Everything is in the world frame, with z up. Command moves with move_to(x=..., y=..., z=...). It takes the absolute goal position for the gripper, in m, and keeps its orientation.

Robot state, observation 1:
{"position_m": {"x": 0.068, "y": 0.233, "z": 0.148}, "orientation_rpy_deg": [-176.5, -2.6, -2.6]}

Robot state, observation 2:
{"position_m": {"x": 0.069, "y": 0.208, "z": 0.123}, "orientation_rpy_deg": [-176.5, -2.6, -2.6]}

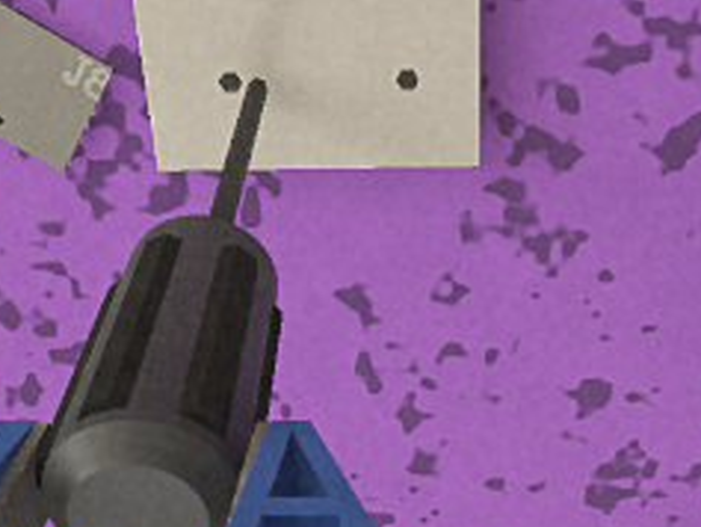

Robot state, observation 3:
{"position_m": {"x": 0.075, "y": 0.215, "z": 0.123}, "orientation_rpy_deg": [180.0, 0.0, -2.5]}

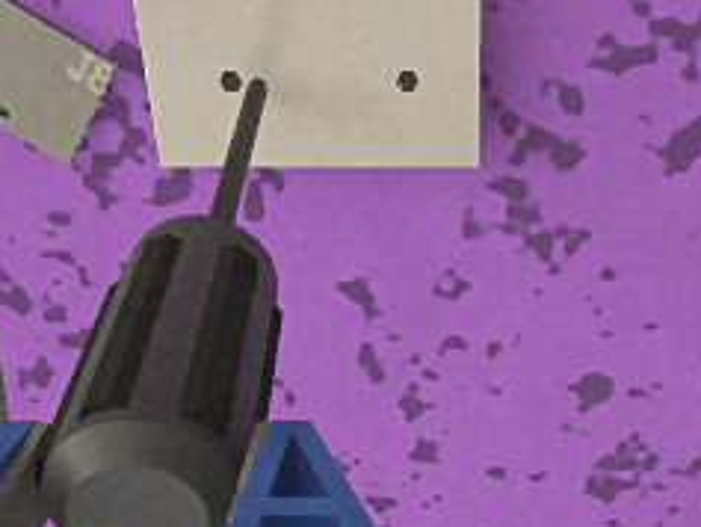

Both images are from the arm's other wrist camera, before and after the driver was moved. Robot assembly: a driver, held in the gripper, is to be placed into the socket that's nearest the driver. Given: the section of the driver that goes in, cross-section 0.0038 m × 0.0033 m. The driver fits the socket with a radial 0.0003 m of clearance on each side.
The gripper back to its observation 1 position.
move_to(x=0.068, y=0.233, z=0.148)

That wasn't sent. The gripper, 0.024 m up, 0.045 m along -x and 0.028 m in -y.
move_to(x=0.030, y=0.187, z=0.147)
